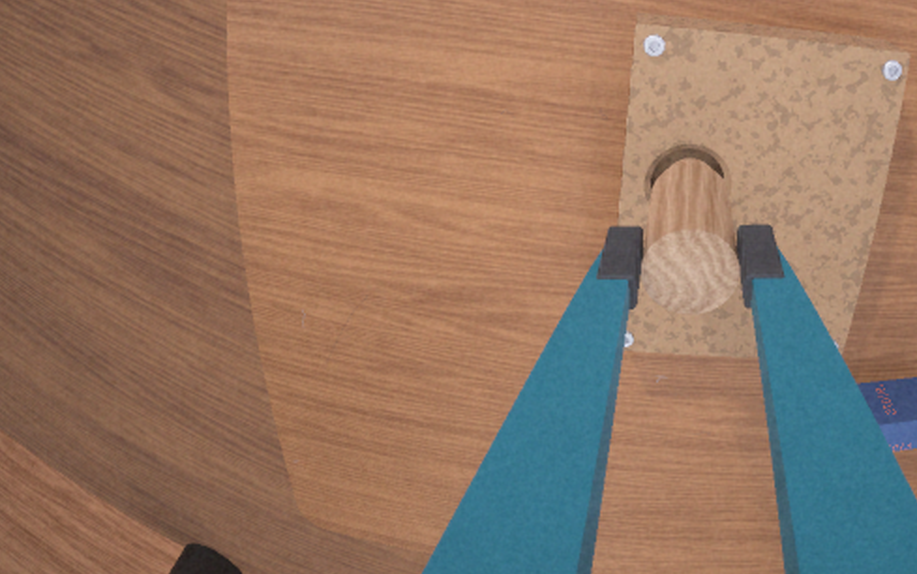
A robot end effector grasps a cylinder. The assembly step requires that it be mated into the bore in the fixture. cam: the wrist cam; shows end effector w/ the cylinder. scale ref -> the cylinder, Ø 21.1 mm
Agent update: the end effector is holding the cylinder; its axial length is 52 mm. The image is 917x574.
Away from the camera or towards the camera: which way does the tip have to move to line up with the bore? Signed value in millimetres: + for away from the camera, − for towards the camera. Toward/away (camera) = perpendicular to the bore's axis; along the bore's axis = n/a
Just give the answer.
+3.6

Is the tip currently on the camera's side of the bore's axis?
Yes

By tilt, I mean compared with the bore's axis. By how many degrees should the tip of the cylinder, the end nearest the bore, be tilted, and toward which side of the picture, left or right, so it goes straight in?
4° to the left

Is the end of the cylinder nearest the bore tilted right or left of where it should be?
right

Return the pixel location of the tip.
(689, 182)

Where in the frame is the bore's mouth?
(688, 185)

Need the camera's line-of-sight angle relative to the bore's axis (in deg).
23

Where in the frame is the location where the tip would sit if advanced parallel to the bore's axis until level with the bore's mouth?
(688, 174)
